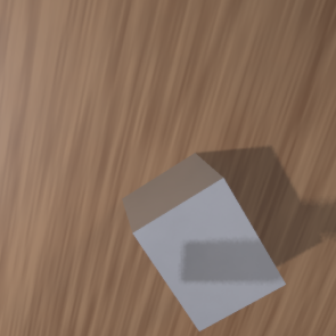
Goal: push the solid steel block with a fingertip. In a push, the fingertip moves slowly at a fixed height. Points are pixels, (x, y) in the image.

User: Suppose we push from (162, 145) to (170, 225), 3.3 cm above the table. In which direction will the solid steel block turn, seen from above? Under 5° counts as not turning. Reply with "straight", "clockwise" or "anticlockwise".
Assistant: anticlockwise
